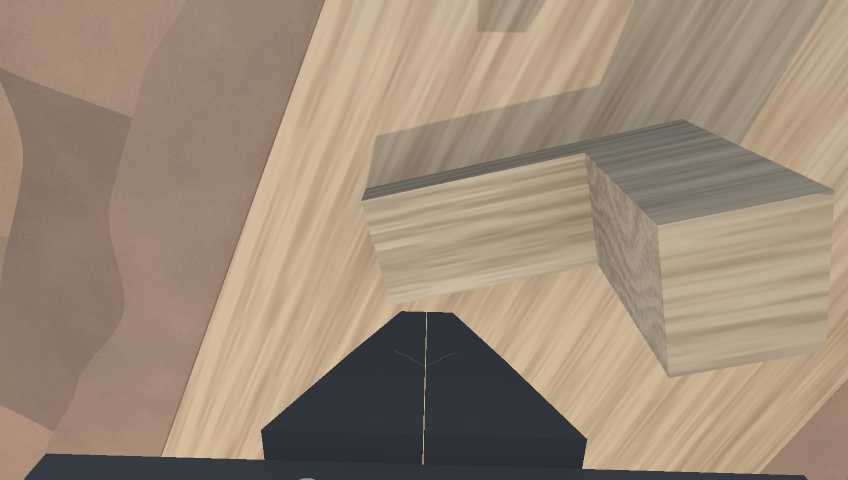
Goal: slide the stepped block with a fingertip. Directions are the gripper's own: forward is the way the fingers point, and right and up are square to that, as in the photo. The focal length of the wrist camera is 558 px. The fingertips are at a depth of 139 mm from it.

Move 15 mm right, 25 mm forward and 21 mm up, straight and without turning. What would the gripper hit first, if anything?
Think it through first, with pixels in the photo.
Path of the gripper's tip: [426, 339] to [481, 226]
Height above the table: 54 mm to 29 mm
Nothing is in the way.
Answer: Nothing
